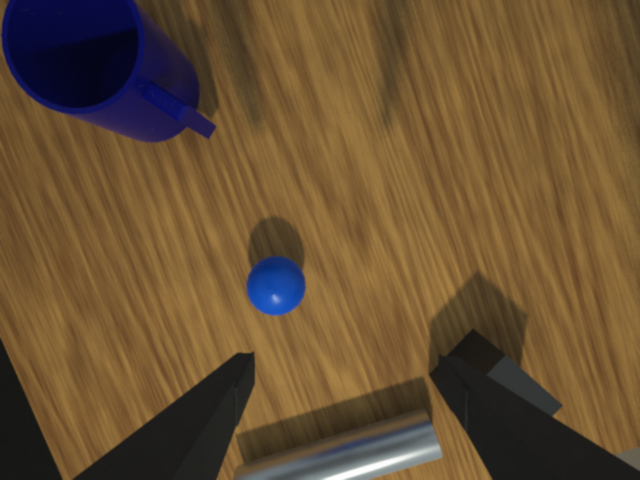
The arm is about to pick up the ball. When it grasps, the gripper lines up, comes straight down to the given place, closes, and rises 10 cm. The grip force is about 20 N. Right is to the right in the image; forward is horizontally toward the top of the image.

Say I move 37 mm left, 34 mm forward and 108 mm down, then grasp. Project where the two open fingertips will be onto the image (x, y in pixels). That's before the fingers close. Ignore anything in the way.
[233, 260] and [344, 262]

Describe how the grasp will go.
It slips out as the fingers close.
